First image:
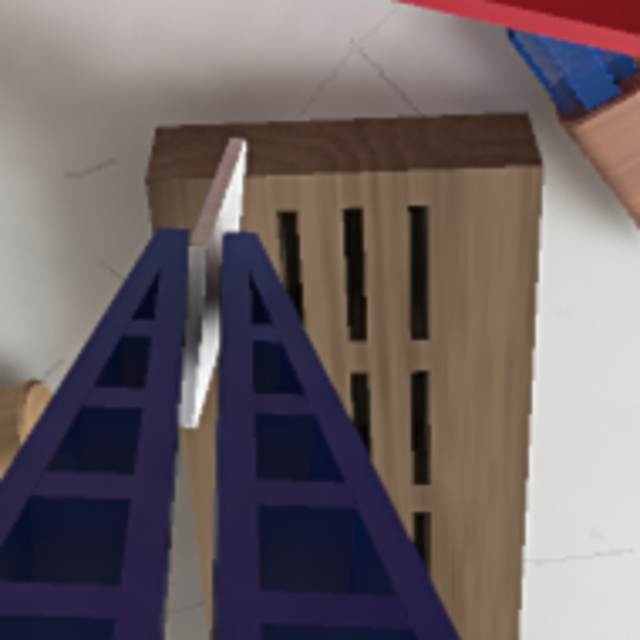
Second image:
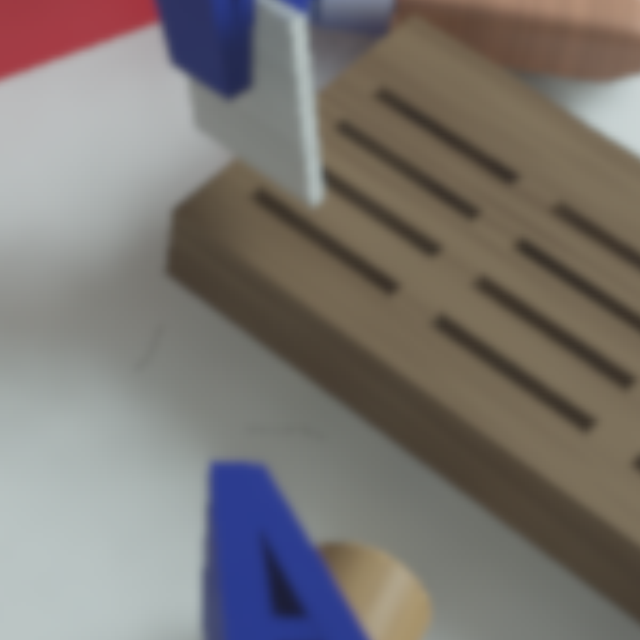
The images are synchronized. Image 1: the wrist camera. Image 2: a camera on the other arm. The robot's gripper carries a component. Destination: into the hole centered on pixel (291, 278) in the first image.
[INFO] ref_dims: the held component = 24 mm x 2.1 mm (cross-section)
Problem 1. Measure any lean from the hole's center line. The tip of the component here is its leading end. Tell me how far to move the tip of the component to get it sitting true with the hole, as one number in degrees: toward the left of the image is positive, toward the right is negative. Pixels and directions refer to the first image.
5°
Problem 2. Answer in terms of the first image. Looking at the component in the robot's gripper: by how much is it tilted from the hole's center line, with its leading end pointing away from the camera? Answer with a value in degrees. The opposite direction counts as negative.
11
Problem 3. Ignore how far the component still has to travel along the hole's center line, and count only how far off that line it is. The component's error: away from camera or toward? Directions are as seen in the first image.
Toward the camera.
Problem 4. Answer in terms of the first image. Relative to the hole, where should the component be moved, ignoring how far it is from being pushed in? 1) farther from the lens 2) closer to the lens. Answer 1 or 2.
1
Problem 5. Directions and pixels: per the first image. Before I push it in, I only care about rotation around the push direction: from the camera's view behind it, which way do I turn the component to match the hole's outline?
Counterclockwise
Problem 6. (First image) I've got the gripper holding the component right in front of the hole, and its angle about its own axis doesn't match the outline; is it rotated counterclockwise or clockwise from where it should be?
It's rotated 8° clockwise from where it should be.
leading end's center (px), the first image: [232, 217]
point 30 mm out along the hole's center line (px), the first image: [288, 434]
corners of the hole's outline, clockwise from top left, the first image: [276, 210], [297, 209], [306, 342], [286, 342]
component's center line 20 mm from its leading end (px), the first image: [209, 287]
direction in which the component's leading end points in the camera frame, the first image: [0.14, -0.30, 0.94]
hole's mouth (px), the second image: [365, 204]
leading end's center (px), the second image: [256, 163]
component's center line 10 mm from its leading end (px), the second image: [249, 109]
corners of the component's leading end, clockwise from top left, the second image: [194, 128], [205, 120], [323, 200], [311, 208]
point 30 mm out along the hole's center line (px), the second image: [400, 48]
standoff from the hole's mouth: 3.3 mm
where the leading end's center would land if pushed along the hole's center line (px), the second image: [254, 179]
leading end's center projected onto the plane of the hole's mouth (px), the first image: [233, 203]
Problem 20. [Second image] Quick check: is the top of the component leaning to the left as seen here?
Yes.
